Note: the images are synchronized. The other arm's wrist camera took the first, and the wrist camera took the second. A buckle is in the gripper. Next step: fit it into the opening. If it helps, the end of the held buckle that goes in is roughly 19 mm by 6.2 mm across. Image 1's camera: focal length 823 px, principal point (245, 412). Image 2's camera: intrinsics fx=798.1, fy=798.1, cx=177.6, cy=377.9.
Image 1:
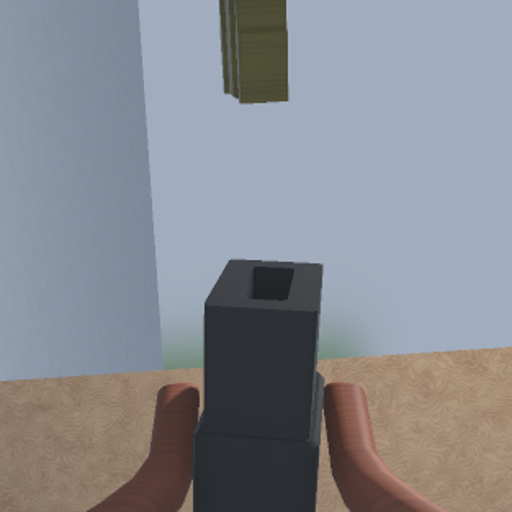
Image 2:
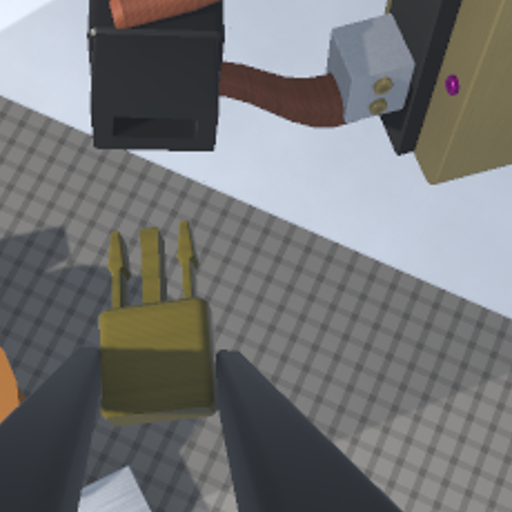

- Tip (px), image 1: (254, 97)
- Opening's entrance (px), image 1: (269, 282)
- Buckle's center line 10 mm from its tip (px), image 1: (250, 16)
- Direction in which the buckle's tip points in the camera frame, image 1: [0.05, 0.90, 0.44]
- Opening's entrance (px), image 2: (154, 128)
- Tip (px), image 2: (152, 233)
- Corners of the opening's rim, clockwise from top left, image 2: (110, 116), (198, 119), (196, 139), (112, 136)
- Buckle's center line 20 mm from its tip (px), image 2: (156, 318)
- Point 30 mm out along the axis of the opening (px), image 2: (152, 242)
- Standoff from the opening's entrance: 25.8 mm
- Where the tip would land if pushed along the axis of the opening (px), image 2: (154, 137)
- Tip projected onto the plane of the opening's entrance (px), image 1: (248, 281)
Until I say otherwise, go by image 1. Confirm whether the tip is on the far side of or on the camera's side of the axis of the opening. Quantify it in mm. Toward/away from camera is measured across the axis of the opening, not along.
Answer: 0.3 mm to the far side
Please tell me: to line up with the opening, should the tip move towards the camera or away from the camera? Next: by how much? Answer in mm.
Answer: 0.3 mm towards
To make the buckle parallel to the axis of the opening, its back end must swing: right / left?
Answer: Right
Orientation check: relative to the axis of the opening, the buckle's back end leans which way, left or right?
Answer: Left
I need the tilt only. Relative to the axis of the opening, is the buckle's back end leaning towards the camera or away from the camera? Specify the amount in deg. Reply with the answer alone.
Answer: 3 deg towards
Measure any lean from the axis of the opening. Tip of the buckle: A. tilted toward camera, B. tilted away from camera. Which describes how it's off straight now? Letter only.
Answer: B
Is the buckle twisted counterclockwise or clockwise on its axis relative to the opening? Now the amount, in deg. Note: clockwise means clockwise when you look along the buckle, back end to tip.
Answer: 15 deg counterclockwise
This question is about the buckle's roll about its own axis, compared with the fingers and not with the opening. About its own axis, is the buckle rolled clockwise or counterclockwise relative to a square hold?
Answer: Counterclockwise
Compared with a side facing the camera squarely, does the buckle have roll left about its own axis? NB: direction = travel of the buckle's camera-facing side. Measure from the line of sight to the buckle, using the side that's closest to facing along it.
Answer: No
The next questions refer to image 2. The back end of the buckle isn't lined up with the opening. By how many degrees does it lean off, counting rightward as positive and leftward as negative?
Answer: +3°
